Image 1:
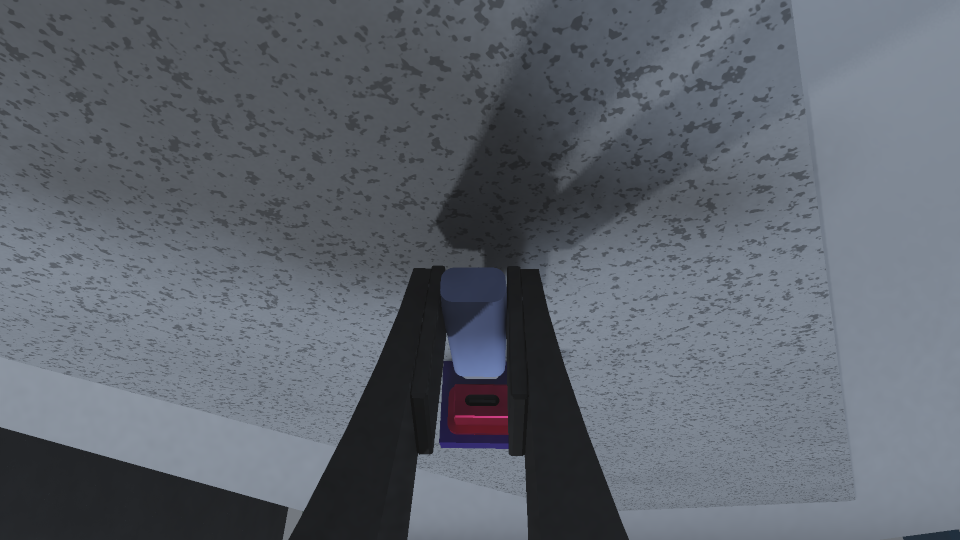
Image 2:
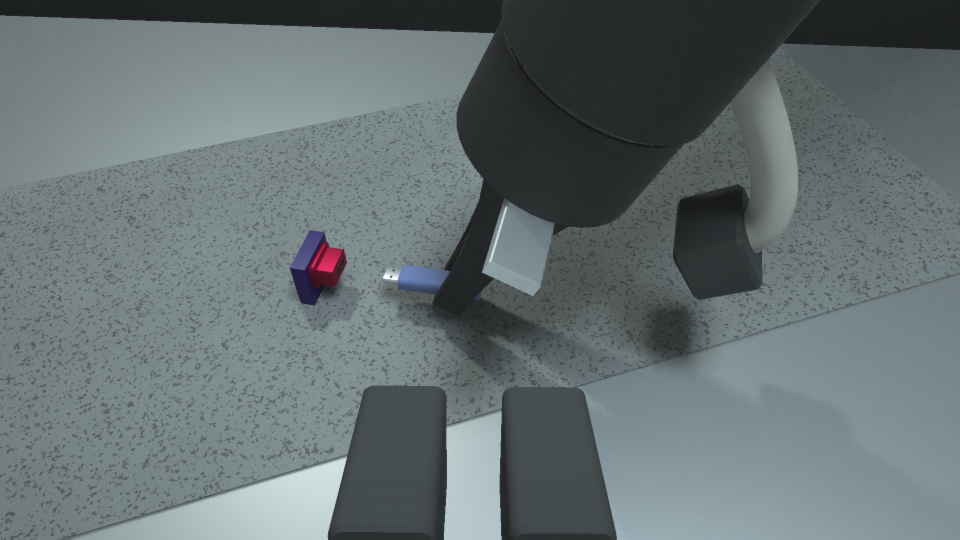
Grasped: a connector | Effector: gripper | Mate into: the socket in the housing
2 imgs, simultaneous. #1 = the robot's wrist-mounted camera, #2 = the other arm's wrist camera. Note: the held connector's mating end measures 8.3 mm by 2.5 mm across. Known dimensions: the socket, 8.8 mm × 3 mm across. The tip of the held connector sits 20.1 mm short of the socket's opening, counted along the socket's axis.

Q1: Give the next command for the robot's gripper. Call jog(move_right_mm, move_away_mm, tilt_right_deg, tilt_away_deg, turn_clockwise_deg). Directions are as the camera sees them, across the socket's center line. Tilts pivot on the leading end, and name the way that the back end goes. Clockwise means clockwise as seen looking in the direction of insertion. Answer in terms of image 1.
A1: jog(0.0, 0.0, 0, 0, 0)
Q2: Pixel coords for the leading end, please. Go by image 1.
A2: (480,373)
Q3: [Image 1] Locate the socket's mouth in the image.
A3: (482,400)
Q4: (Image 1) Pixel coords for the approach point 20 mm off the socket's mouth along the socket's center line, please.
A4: (480,374)
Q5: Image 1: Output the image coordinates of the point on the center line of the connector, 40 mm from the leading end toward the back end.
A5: (473,289)
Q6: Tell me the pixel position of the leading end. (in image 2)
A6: (385,274)
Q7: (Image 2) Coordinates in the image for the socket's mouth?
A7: (340,267)
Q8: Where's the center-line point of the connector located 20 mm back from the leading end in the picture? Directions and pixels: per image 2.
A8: (430,281)
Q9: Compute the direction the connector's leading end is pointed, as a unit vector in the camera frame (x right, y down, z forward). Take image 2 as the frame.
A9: [-0.98, -0.14, 0.16]
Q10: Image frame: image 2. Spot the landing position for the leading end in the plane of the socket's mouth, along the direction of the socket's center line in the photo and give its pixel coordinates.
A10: (340,267)
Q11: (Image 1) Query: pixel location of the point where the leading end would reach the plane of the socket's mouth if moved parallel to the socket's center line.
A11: (482,400)
